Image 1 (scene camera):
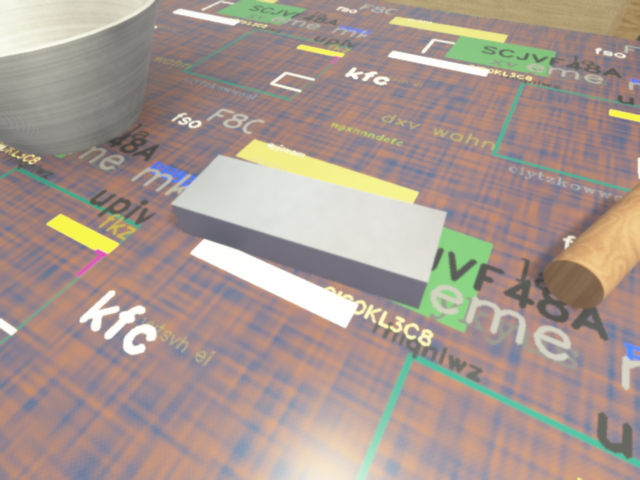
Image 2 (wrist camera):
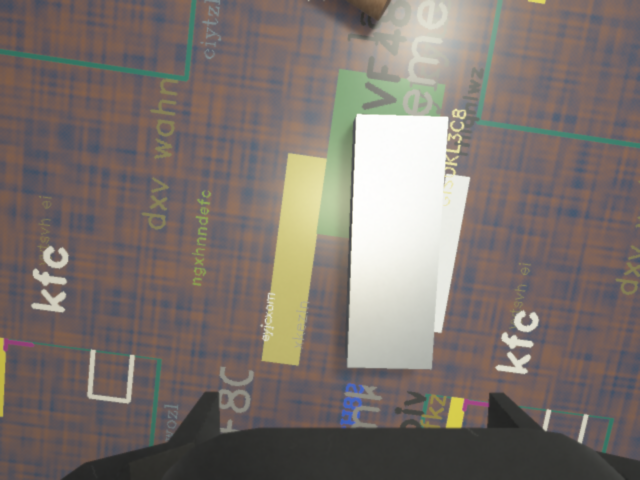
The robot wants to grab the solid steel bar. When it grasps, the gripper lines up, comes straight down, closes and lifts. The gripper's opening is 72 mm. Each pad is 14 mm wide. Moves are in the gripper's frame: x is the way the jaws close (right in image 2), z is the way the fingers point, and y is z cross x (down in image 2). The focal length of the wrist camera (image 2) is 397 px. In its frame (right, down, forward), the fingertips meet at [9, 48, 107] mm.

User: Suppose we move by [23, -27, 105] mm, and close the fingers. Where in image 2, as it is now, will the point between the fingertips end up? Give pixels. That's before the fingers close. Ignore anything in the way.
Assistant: [380, 255]

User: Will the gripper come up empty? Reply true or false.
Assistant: false
